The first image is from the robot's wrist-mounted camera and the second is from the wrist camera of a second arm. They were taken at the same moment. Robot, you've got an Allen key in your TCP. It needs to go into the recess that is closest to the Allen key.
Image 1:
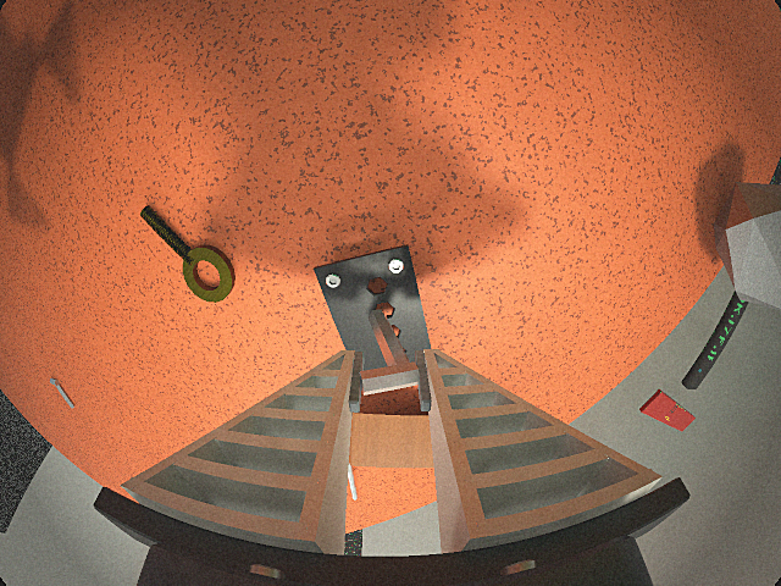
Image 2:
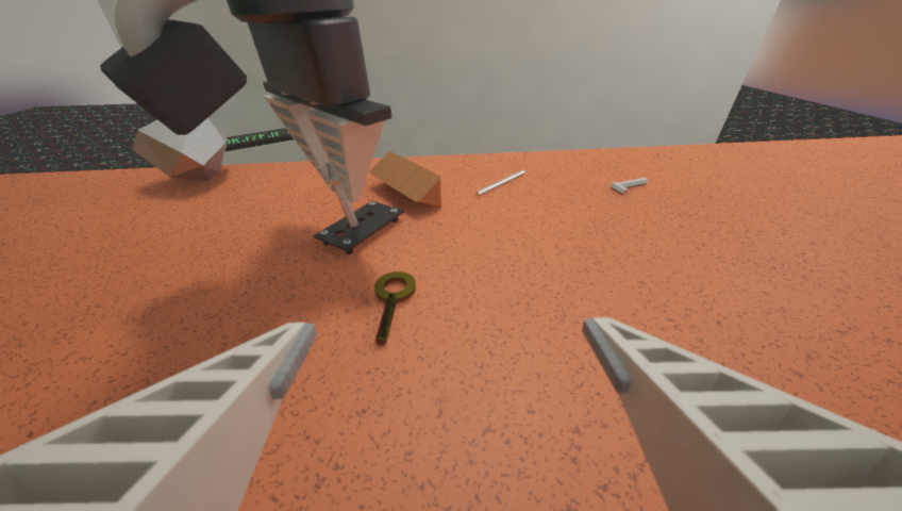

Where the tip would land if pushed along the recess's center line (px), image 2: [354, 226]

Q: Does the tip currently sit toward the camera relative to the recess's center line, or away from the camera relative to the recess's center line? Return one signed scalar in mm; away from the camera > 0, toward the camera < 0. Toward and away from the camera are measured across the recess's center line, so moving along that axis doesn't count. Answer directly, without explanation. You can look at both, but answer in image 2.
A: -1.9

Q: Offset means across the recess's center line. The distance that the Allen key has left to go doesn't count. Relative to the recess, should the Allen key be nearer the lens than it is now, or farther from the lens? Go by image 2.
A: Farther
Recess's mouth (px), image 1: [384, 310]
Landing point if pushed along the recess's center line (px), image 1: [376, 314]
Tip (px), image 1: [376, 316]
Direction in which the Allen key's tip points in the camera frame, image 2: [0.22, 0.86, 0.47]
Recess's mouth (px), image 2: [350, 226]

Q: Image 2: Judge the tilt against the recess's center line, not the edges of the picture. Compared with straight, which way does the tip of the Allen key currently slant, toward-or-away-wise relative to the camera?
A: Toward the camera

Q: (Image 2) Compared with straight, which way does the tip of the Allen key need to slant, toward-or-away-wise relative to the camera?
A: Away from the camera

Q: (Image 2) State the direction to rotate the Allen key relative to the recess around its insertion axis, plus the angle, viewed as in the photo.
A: counterclockwise, 13°

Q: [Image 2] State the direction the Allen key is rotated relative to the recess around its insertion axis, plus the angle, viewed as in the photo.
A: clockwise, 13°
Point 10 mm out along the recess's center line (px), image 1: [384, 326]

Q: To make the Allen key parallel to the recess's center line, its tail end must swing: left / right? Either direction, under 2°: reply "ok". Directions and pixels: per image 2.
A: Right

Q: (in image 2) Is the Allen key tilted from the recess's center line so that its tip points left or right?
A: Right
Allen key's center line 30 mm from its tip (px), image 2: [338, 185]
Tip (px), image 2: [354, 225]
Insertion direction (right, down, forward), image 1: [-0.02, -0.47, 0.88]
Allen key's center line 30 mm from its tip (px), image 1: [400, 367]

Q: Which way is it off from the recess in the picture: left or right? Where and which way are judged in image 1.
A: Left
